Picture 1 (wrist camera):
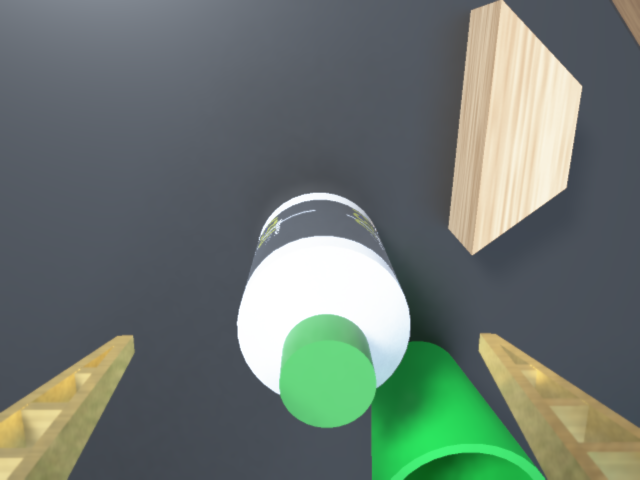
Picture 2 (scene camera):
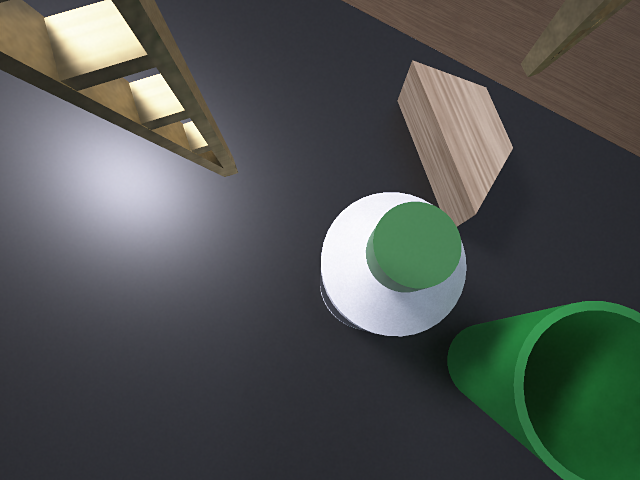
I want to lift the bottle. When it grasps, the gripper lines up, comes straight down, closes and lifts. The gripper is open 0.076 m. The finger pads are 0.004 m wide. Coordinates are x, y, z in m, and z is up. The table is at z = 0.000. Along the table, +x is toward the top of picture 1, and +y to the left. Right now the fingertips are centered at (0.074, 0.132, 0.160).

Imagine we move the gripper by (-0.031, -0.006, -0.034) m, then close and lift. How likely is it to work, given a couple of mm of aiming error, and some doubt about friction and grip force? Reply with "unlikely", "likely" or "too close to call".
too close to call

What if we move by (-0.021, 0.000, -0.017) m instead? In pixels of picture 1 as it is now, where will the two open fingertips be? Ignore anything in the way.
(158, 389) and (455, 387)

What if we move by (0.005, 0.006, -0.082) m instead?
(180, 227) and (398, 227)

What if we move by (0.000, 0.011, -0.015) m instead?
(106, 316) and (418, 315)

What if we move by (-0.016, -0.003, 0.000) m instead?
(151, 407) and (485, 405)

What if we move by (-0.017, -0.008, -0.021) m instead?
(191, 366) and (480, 365)

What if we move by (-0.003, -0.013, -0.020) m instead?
(208, 317) and (507, 316)
